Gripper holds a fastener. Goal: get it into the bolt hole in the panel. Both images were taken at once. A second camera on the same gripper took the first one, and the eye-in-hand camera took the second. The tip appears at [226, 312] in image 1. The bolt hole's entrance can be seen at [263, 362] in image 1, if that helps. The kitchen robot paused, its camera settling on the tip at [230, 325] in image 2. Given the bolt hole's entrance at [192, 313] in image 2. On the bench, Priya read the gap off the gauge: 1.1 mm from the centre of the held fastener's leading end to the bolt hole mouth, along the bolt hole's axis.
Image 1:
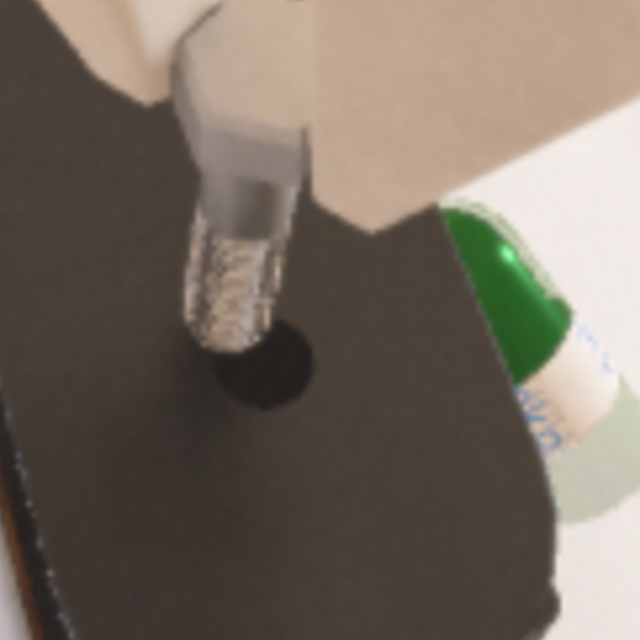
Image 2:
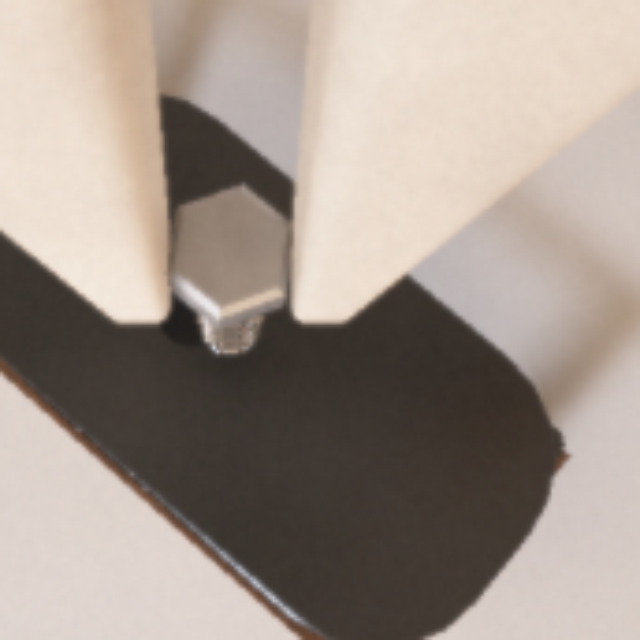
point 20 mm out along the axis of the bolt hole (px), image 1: [286, 255]
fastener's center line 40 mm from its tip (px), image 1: [268, 64]
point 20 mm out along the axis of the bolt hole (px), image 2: [187, 280]
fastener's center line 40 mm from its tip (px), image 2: [230, 251]
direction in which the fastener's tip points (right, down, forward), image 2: [0.00, 0.24, 0.97]
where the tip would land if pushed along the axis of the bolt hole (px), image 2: [230, 326]
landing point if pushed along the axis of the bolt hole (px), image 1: [225, 318]

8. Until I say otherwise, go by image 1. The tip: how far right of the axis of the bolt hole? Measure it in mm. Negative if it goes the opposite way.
-4.1

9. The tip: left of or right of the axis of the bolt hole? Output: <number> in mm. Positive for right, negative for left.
-4.1

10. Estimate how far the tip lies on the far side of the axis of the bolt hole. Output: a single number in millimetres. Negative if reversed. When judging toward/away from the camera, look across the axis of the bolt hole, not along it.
3.4

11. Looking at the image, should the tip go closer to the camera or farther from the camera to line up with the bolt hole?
closer

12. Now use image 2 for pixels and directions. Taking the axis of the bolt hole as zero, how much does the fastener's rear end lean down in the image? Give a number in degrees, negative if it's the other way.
0
